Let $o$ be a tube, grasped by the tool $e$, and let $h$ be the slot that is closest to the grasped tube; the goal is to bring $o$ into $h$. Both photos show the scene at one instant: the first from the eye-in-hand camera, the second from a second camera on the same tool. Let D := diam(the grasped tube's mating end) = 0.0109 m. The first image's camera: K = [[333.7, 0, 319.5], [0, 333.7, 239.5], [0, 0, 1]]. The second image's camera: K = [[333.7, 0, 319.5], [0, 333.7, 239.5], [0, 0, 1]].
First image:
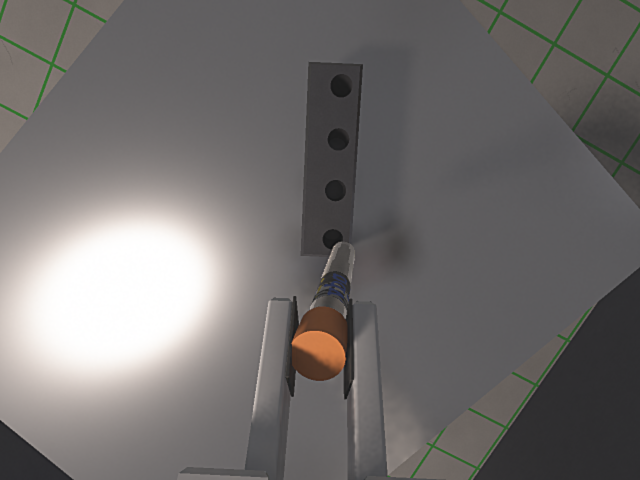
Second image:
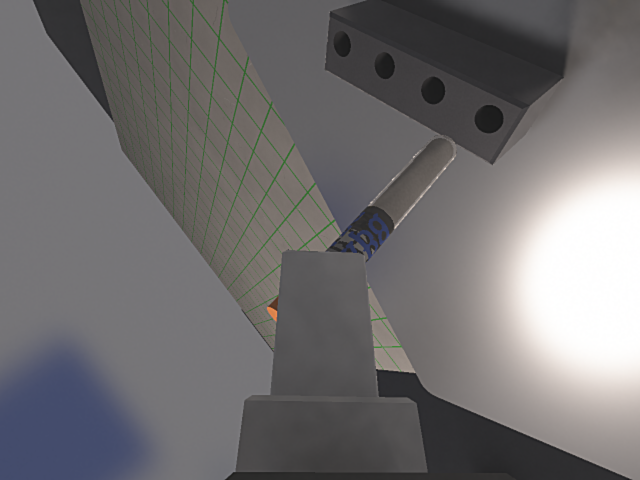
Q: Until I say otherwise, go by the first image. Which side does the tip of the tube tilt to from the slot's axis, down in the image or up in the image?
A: up
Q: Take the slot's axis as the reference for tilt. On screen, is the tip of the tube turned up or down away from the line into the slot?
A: up
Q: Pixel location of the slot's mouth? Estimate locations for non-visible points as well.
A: (332, 239)
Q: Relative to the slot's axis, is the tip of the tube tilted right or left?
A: right
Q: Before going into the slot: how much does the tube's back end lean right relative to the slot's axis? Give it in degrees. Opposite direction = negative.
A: -7
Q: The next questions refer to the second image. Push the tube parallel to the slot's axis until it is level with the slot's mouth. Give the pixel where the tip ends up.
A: (493, 109)
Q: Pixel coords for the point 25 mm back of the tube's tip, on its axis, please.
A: (406, 188)
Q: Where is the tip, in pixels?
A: (443, 147)
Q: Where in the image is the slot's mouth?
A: (488, 119)
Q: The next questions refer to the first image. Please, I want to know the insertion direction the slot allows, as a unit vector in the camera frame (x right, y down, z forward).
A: [0.02, -0.16, 0.99]
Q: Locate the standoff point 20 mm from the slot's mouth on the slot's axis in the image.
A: (333, 245)
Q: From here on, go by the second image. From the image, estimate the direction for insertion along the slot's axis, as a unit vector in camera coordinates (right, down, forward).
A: [0.70, -0.53, 0.47]
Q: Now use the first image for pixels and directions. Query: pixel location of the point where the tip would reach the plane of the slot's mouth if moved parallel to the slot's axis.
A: (340, 239)
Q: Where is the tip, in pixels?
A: (343, 252)
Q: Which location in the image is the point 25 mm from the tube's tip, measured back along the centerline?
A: (339, 270)
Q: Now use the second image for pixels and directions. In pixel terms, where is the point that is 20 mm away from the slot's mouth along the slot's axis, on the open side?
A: (465, 137)
